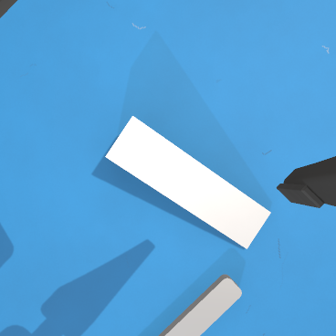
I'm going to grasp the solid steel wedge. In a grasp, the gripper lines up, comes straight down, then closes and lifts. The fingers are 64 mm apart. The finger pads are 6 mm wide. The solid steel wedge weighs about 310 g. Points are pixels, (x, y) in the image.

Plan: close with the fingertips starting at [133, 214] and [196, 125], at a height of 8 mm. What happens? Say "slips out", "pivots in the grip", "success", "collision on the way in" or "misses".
success
